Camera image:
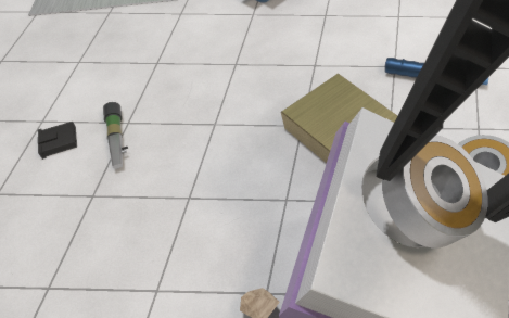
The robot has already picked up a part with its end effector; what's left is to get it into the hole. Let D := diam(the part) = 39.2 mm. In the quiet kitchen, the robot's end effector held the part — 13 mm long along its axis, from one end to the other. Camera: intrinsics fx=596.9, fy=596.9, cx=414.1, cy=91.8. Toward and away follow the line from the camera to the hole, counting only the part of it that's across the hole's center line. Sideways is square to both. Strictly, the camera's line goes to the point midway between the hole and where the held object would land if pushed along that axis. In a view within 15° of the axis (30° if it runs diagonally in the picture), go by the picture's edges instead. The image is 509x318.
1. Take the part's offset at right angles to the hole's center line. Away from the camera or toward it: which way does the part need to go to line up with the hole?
away

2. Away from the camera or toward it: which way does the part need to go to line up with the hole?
away

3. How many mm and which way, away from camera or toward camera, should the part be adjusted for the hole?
4.8 mm away from the camera.

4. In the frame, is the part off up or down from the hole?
down

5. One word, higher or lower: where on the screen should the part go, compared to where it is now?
higher

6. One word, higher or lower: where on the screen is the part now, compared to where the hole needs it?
lower

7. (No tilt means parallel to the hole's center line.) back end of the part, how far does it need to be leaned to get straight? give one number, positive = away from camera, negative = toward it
-2°

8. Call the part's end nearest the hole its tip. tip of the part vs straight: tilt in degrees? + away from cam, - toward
-2°

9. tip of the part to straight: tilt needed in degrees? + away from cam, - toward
+2°

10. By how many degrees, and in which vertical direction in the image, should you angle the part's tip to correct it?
7° down

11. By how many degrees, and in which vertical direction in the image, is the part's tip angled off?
7° up

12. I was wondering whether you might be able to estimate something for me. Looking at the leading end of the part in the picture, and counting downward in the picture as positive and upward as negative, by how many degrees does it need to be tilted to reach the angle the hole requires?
+7°
